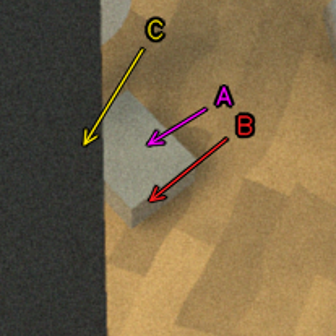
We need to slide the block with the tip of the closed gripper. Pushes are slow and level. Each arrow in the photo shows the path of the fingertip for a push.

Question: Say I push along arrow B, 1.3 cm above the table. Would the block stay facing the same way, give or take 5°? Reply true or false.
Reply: false
